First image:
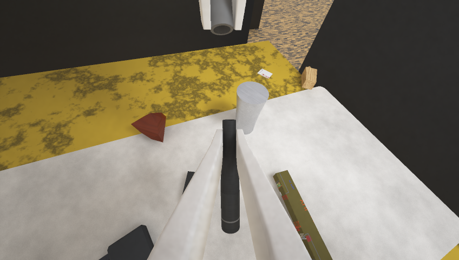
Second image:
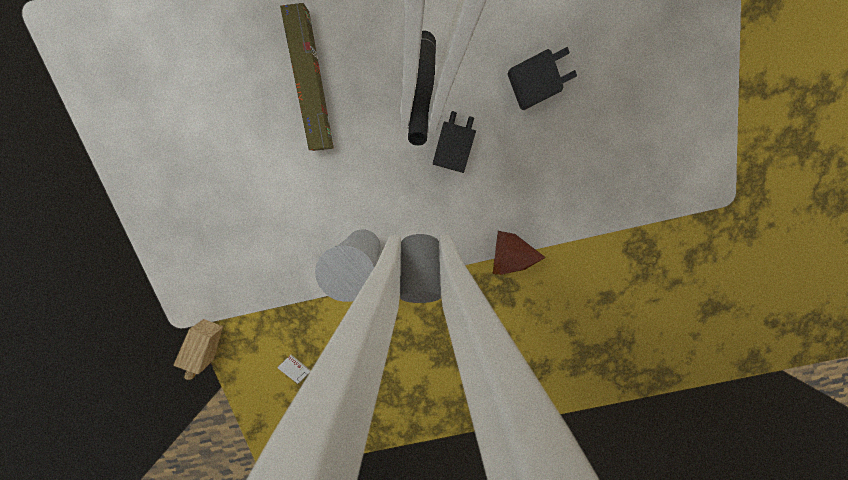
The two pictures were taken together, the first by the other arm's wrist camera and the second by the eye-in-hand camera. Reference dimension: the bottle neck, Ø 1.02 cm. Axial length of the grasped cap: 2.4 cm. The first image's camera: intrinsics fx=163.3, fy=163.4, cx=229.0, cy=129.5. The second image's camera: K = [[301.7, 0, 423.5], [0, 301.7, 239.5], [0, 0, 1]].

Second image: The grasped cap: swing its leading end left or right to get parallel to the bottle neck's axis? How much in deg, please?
right, 3°

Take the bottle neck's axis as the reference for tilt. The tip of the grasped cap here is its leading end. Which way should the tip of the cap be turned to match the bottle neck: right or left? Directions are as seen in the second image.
Right

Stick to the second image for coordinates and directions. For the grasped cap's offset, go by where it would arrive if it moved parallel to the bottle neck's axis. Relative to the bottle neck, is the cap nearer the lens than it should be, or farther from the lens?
Nearer

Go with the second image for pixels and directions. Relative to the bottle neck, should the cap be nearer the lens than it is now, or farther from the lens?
Farther

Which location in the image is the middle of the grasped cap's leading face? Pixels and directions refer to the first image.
[221, 29]

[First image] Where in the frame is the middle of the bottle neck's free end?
[229, 119]

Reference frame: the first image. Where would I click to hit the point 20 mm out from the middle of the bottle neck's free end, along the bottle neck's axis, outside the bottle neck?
[228, 92]

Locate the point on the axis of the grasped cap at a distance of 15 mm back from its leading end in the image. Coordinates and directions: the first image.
[220, 6]

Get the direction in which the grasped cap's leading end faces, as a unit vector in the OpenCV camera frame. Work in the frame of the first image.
[0.08, 0.99, 0.12]

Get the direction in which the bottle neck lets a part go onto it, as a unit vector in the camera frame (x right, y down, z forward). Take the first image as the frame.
[0.01, 0.99, 0.14]

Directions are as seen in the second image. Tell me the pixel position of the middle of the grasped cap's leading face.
[419, 242]

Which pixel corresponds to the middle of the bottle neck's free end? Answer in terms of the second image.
[417, 138]

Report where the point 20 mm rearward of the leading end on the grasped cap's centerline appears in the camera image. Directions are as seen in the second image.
[420, 288]

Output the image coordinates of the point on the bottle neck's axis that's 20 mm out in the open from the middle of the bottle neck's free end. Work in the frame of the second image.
[415, 167]

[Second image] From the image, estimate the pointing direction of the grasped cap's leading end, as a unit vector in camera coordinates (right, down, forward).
[-0.01, -0.89, 0.45]

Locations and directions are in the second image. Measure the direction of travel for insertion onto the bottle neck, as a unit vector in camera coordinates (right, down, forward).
[0.04, -0.88, 0.48]

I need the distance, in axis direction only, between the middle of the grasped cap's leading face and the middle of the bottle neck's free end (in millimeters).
62 mm

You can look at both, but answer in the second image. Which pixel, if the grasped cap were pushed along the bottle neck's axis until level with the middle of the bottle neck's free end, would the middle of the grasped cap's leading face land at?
[425, 137]

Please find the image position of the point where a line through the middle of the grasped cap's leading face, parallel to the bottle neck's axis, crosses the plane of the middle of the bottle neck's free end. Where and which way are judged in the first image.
[223, 120]
